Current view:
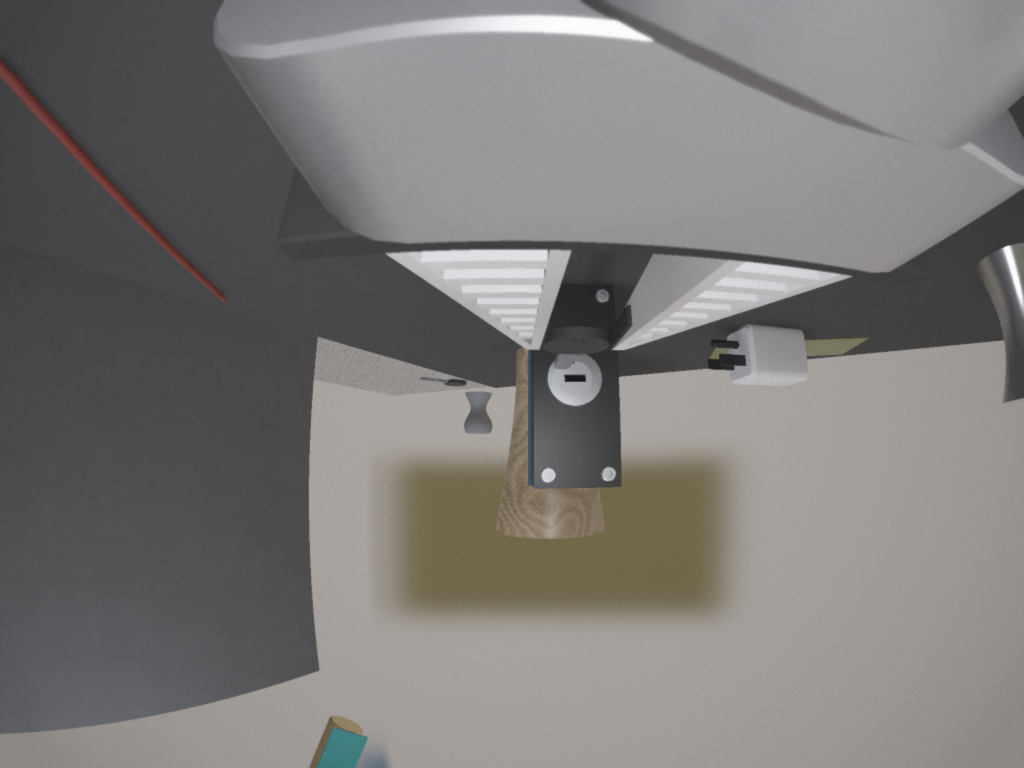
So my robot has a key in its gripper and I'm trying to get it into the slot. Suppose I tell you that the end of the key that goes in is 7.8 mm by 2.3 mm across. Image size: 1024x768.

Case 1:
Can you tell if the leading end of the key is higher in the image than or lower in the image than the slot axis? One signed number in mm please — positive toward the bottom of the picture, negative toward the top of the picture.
-4.6
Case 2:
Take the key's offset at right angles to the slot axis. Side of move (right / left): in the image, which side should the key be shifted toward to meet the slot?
Right
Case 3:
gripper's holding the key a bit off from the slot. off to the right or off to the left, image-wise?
to the left
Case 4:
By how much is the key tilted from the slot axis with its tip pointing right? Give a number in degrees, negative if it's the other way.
0
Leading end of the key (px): [563, 366]
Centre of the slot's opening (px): [575, 378]
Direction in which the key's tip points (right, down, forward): [0.00, 0.18, 0.98]
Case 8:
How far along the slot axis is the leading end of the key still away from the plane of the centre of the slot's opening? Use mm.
Unclear when looking along the axis: roughly 0 to 8 mm. A side view would settle it.
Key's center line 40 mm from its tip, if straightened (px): [577, 338]
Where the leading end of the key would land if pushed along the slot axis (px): [563, 366]
